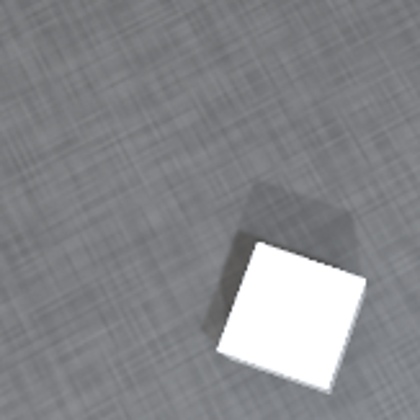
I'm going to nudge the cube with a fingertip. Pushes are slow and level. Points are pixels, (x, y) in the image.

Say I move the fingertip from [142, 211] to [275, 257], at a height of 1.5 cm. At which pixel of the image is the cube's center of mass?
[295, 321]

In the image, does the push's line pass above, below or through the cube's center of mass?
Above it

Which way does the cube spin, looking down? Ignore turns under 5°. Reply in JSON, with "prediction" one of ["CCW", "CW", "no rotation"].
{"prediction": "CW"}
